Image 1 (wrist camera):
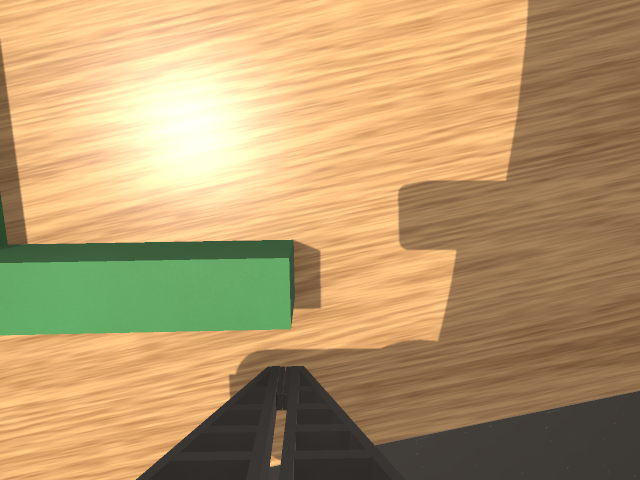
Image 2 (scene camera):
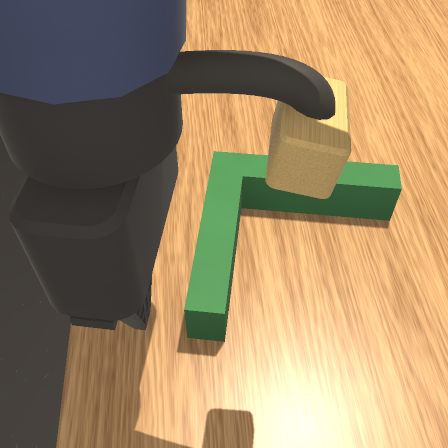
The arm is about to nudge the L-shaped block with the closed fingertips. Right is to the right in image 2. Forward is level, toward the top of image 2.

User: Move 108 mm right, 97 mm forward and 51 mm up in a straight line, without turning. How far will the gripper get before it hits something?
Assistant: About 39 mm
